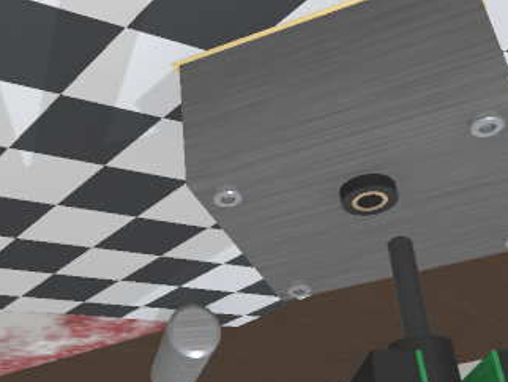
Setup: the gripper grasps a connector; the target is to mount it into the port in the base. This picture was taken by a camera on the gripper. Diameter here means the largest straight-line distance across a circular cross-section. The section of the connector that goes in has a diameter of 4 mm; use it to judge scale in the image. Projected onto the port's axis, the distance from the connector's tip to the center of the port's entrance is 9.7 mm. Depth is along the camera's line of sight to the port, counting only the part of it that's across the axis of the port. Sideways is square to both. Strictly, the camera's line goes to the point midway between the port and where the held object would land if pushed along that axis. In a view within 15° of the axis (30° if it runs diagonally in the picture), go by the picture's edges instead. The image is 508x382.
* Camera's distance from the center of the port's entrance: 14.8 cm
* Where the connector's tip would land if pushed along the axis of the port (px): [387, 190]
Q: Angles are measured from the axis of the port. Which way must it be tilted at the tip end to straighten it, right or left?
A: left
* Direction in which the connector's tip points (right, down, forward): [0.02, -0.83, 0.56]
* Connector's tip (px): [399, 240]
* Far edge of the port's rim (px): [371, 207]
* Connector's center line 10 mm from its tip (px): [410, 297]
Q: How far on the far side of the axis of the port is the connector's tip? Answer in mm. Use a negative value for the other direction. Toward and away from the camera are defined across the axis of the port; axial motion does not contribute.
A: -2
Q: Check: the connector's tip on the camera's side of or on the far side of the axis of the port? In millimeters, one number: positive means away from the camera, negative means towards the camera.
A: -2
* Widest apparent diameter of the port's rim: 26 px
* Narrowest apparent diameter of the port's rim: 13 px
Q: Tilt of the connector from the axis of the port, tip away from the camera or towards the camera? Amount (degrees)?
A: 3° towards
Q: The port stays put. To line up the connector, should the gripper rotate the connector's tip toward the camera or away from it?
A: Rotate the tip 3° away from the camera.
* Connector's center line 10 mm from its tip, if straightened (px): [412, 295]
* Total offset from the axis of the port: 4 mm
